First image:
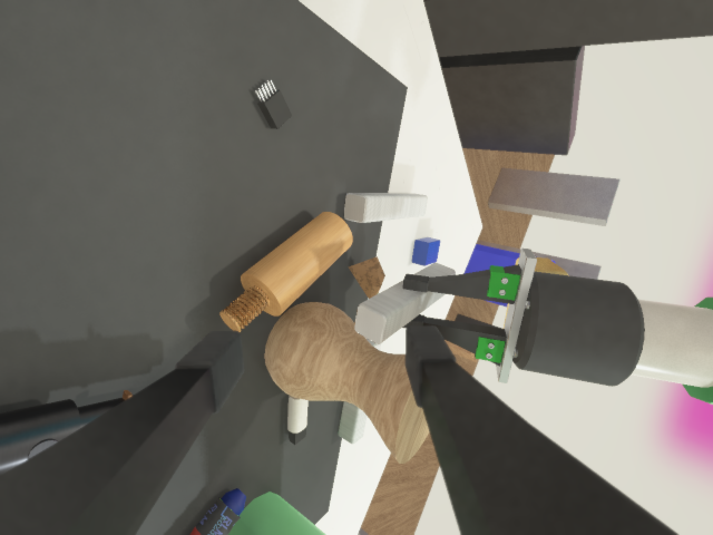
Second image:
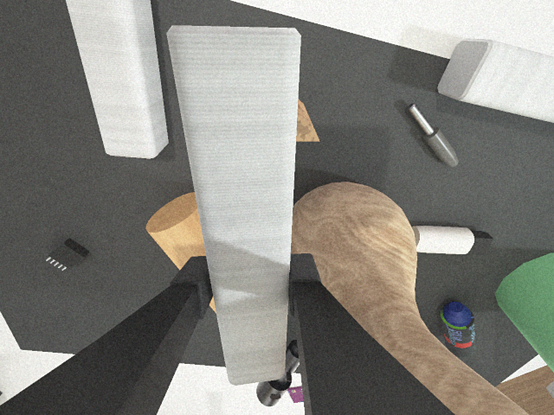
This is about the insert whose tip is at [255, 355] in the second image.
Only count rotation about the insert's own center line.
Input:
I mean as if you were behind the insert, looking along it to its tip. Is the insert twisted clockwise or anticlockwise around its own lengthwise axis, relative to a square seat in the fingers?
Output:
anticlockwise

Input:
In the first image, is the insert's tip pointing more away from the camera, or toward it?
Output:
toward
